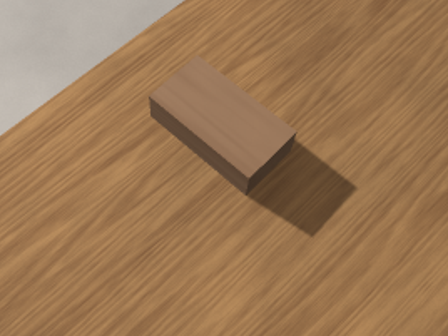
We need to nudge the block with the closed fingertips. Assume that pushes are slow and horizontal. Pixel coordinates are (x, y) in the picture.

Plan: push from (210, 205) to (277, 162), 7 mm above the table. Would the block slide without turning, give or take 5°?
No.
